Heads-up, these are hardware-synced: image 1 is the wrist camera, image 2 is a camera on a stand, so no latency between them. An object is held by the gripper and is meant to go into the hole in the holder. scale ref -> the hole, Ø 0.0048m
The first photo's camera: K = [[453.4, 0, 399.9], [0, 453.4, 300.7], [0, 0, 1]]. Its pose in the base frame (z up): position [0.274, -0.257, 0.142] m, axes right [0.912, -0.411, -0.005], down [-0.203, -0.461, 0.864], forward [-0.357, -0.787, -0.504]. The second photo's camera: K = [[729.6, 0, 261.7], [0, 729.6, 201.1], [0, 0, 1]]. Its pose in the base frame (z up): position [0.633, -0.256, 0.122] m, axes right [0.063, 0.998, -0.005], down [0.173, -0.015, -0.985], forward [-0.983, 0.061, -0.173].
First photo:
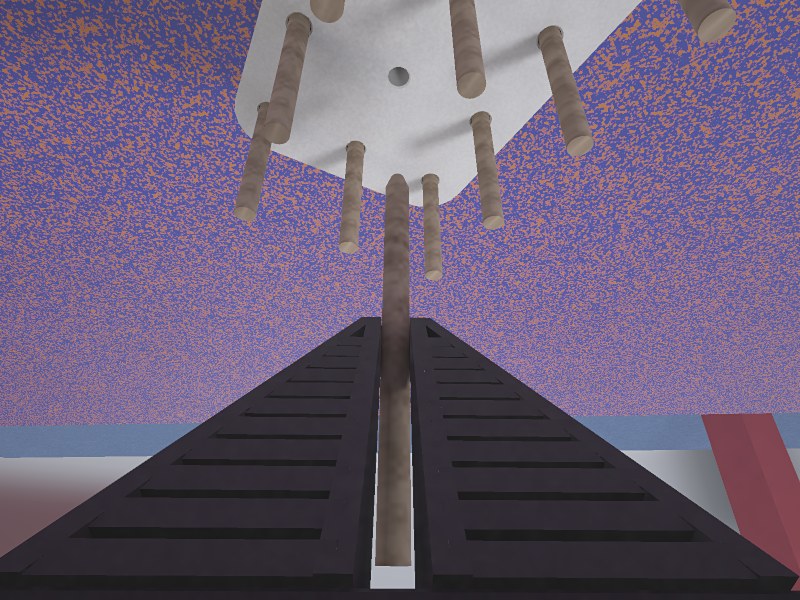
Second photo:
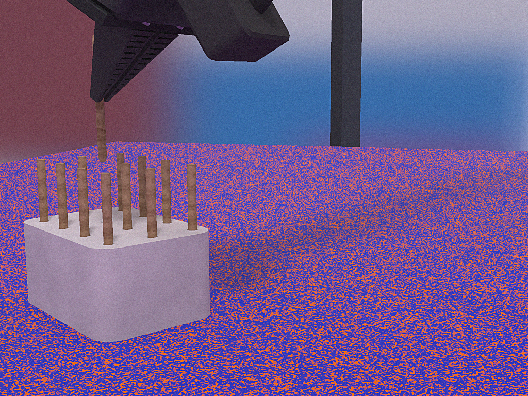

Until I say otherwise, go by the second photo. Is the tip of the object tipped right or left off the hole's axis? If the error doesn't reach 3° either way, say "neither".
neither
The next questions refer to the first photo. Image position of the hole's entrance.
(398, 77)
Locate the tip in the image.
(397, 178)
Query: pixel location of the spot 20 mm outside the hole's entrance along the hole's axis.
(397, 136)
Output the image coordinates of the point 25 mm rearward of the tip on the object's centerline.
(396, 287)
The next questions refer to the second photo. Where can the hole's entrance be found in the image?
(105, 221)
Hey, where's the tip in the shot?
(102, 162)
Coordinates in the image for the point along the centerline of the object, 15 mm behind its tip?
(101, 133)
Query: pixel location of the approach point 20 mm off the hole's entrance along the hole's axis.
(103, 184)
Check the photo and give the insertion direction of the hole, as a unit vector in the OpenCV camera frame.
[0.00, 0.98, 0.17]
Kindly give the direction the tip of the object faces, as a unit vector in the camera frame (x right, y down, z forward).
[0.01, 0.99, 0.17]
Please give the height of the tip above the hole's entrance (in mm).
32
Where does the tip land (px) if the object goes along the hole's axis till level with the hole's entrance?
(105, 221)
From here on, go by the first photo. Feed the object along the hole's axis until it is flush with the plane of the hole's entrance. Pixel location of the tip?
(398, 77)
